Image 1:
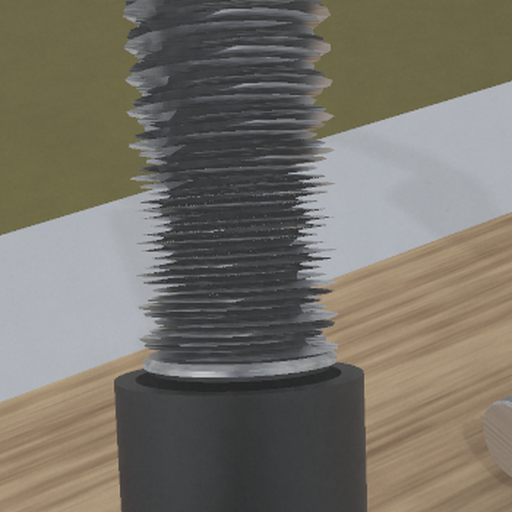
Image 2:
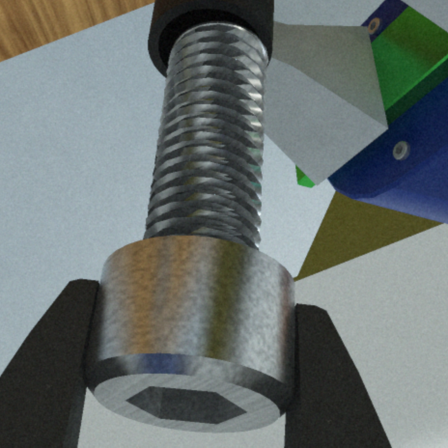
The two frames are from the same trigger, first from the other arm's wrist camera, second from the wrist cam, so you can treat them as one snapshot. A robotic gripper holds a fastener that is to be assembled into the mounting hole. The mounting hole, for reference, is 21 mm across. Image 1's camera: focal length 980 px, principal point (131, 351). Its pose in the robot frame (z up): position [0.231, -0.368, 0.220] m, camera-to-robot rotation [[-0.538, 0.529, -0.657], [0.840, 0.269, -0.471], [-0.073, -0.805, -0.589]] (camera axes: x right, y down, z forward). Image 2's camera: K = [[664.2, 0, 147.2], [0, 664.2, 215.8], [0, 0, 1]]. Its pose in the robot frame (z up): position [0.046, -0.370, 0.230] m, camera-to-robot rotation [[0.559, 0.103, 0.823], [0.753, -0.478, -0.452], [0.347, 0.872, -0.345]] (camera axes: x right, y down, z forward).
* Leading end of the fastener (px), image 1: (239, 367)
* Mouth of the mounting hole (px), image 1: (237, 374)
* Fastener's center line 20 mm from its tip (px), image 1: (231, 165)
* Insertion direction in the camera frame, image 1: [0.05, 0.99, 0.12]
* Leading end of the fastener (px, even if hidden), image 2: (218, 56)
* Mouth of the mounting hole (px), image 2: (209, 49)
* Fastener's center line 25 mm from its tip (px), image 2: (209, 153)
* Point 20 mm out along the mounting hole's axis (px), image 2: (201, 125)
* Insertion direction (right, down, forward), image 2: [0.12, -0.84, 0.53]
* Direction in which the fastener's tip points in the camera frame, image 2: [0.12, -0.84, 0.53]
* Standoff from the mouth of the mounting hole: 1.0 mm
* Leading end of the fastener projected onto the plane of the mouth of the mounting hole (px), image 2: (219, 53)
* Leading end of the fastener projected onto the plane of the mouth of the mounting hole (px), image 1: (239, 377)
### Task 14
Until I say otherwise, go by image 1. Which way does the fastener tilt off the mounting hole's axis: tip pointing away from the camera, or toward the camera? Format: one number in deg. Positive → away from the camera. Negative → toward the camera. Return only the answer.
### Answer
0.0
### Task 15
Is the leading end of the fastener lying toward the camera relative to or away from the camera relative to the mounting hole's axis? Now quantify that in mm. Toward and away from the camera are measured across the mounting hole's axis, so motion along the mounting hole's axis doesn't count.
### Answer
2.1 mm toward
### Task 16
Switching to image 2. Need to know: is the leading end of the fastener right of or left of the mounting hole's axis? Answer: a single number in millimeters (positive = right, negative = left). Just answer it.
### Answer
+2.0
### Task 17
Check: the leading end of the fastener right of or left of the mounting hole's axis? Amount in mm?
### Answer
2.0 mm right
